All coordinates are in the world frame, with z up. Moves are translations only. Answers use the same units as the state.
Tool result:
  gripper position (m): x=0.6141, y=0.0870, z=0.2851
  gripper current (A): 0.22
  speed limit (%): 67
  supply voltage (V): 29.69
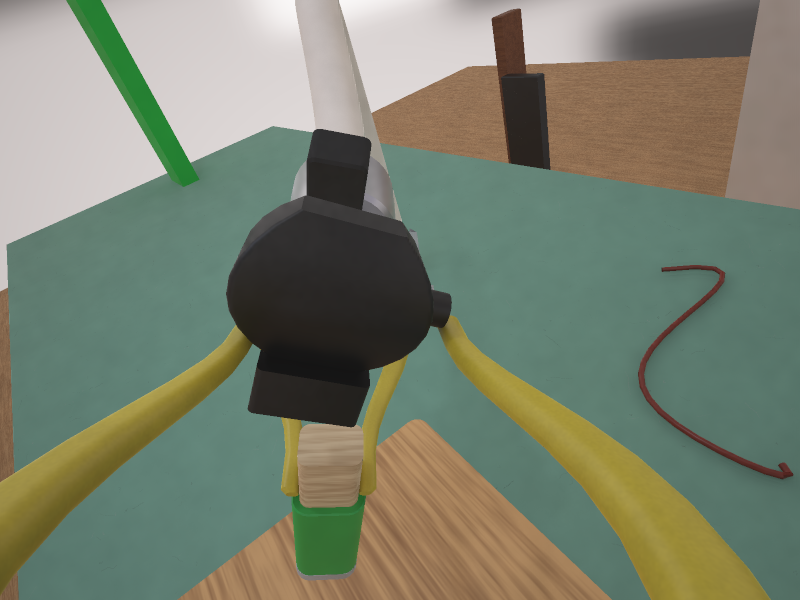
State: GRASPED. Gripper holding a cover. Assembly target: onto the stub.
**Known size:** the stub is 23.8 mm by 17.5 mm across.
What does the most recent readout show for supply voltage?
29.69 V
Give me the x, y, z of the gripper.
x=0.6141, y=0.0870, z=0.2851
